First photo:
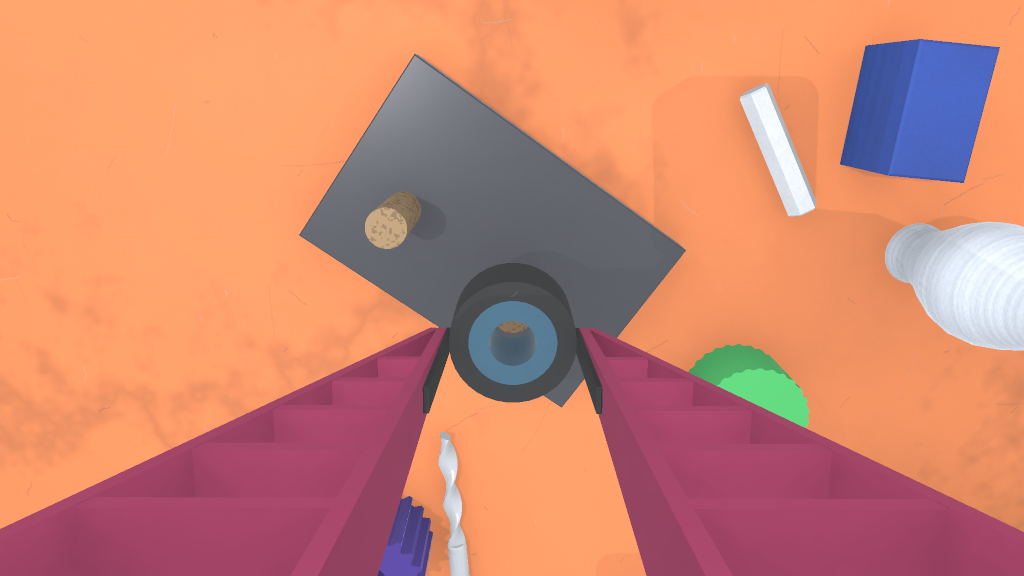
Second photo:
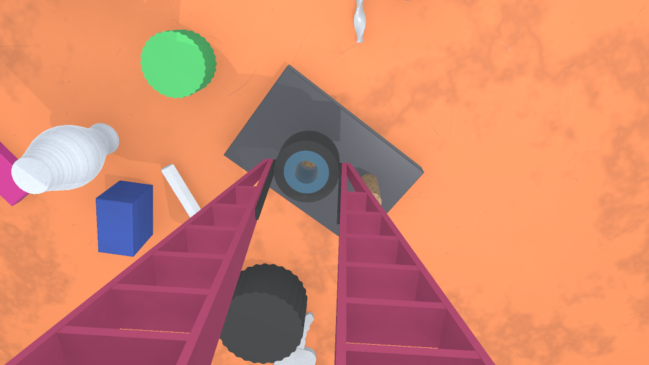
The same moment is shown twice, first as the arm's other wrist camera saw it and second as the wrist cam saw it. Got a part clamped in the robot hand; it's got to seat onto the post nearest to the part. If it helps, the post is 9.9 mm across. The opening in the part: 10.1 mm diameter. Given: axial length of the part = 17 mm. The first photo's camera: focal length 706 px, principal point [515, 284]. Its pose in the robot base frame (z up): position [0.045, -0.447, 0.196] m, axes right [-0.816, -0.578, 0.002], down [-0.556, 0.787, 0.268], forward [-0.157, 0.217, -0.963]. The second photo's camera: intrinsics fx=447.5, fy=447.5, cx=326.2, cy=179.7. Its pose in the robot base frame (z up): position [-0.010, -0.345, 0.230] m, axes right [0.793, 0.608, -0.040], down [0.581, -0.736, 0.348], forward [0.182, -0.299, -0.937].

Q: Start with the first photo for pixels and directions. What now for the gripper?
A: It's lined up and straight, so push it straight on.
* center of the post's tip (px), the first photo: [512, 313]
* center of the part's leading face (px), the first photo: [512, 318]
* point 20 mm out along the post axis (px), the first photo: [512, 342]
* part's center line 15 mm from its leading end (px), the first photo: [512, 339]
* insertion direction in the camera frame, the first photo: [0.00, -0.27, 0.96]
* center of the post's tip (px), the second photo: [310, 157]
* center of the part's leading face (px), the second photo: [309, 159]
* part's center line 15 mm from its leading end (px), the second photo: [306, 170]
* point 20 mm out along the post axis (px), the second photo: [306, 171]
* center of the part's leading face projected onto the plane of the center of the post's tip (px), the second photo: [310, 157]
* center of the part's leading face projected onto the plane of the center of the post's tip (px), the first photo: [512, 313]
